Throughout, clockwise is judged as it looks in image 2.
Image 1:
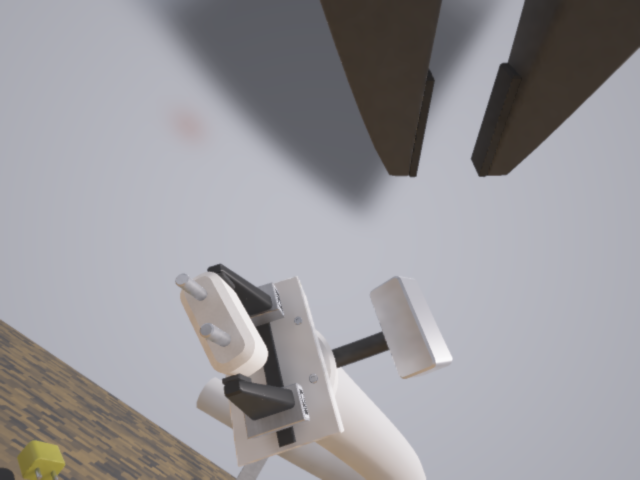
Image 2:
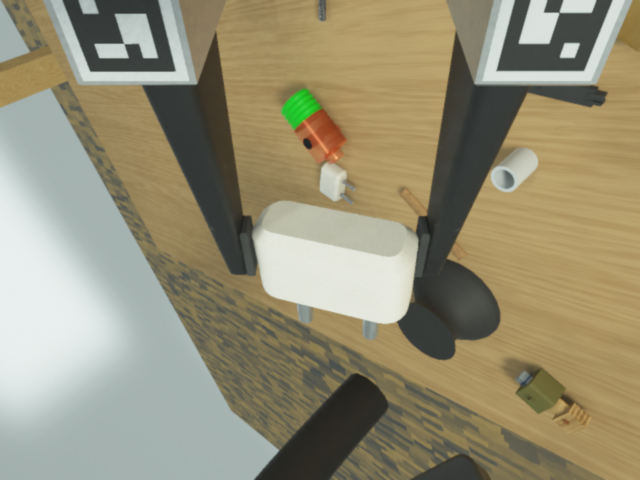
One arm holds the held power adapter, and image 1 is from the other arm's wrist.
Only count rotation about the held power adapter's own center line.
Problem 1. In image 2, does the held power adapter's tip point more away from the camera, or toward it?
Away

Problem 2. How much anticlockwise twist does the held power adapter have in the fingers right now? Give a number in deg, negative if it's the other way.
-17
